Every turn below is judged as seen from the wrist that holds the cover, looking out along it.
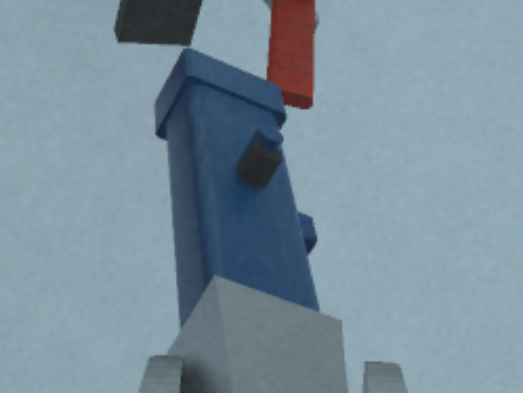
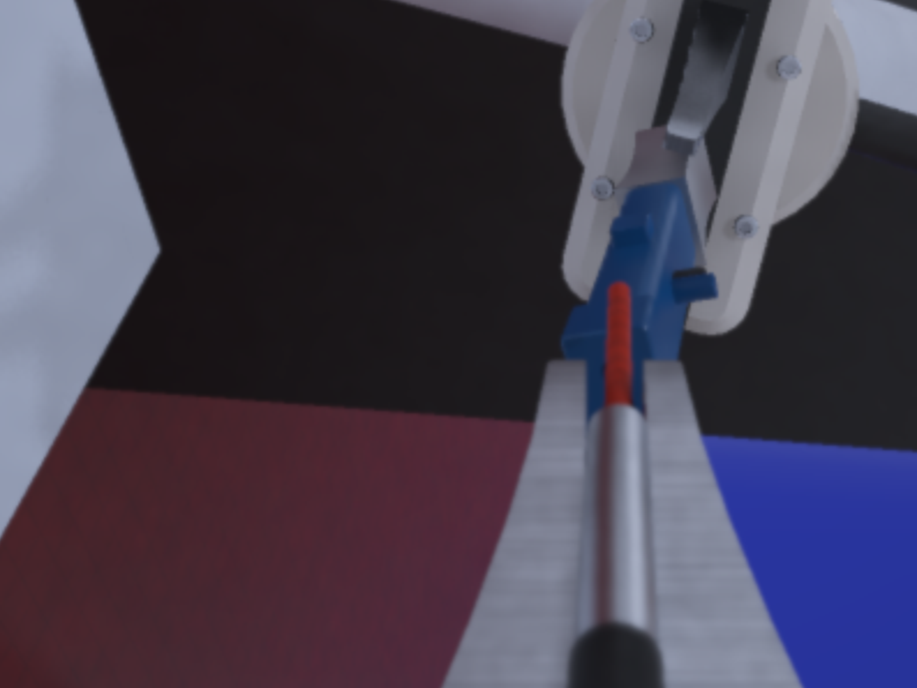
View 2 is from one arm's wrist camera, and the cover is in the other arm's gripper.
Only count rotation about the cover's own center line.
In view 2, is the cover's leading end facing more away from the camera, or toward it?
Toward
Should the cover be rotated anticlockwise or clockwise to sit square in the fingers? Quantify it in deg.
Anticlockwise, 26°
